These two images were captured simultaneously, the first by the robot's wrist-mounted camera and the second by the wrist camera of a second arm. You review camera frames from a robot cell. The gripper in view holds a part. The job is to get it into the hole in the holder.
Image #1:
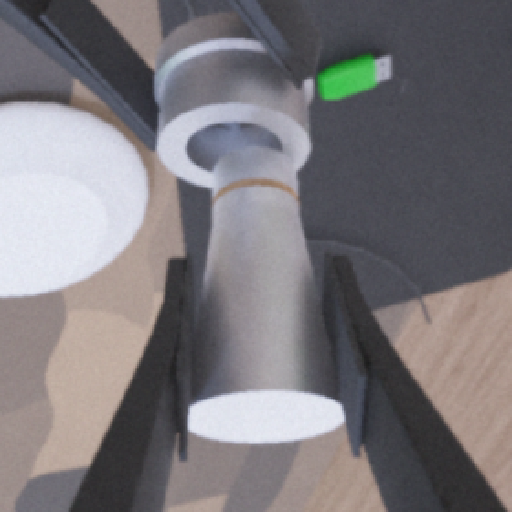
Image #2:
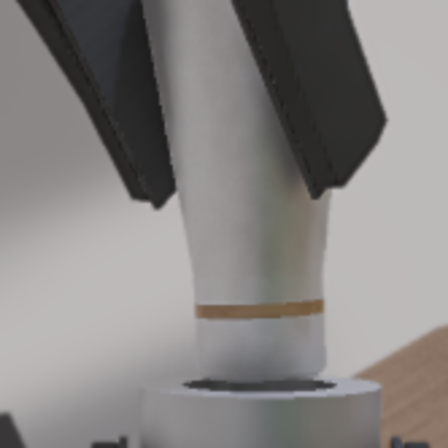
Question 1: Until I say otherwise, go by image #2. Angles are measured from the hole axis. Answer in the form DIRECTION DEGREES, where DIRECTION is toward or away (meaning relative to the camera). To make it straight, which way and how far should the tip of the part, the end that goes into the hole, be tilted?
toward 2
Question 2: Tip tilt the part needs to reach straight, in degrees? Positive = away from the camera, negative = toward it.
-2°
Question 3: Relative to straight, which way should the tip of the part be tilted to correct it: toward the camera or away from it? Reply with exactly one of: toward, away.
toward
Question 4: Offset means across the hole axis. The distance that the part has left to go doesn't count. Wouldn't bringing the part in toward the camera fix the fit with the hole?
Yes
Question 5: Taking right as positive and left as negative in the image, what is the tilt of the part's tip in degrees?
2°
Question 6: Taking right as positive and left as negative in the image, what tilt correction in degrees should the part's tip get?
-2°
